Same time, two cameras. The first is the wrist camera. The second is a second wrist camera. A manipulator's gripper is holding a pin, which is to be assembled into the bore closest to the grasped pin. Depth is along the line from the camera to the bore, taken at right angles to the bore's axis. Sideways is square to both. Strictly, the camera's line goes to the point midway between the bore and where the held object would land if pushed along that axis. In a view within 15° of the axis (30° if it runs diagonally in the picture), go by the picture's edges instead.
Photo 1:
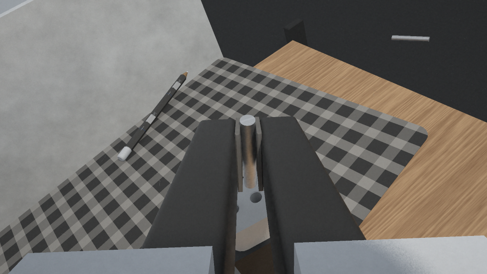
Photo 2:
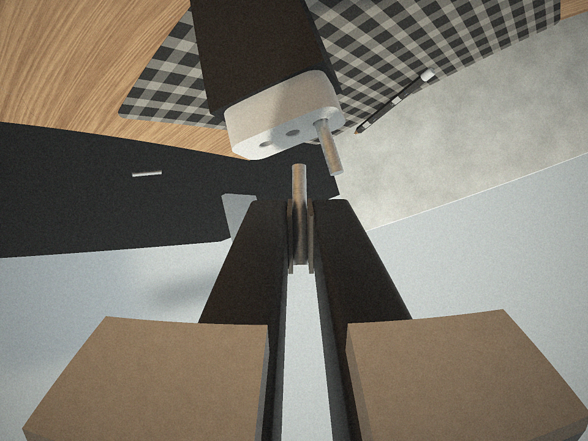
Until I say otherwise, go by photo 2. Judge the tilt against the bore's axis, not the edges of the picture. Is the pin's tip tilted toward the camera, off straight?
No.

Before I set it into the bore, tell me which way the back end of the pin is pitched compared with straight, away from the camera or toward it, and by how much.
Toward the camera by 3°

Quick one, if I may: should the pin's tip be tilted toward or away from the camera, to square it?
Toward

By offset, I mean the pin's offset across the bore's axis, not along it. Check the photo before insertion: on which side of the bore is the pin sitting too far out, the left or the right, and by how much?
The left, 1 mm

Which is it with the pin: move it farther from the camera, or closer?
Move it farther from the camera, 3 mm.

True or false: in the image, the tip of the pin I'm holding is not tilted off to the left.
True

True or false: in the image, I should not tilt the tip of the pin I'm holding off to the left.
False

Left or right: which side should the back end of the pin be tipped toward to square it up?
Right
